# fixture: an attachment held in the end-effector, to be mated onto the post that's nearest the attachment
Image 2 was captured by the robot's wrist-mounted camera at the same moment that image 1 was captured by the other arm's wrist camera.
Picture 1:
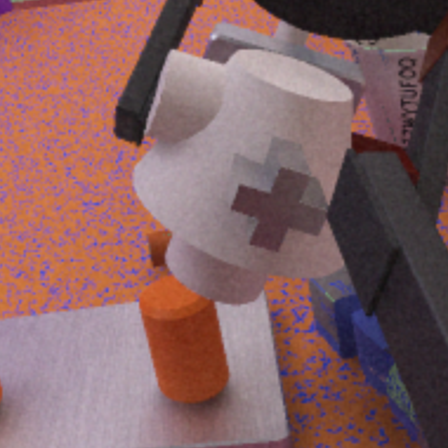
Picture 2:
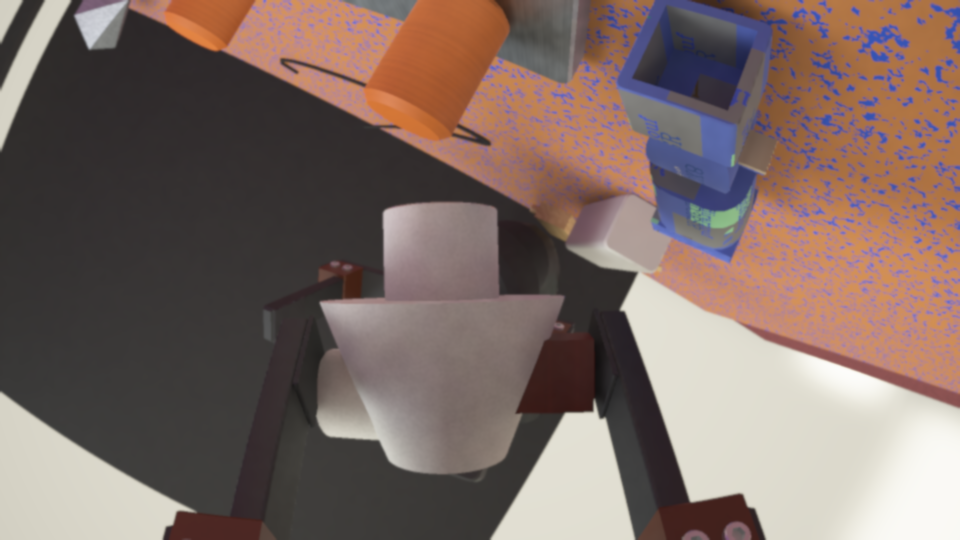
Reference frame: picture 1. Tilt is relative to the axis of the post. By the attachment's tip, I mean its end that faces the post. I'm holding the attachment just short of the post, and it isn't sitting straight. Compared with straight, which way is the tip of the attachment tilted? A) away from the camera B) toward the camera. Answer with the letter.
A
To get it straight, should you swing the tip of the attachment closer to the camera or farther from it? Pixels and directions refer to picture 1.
closer
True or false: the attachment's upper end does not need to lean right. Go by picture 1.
true
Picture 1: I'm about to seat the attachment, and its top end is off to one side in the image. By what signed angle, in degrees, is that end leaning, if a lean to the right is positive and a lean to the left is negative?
28.2°
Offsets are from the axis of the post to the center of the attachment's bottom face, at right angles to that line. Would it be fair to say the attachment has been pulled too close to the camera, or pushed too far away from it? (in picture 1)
pulled
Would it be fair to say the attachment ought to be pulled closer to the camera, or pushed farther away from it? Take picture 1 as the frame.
pushed
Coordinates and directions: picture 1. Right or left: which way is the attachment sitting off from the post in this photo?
right
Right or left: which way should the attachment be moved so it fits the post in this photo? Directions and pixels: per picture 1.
left
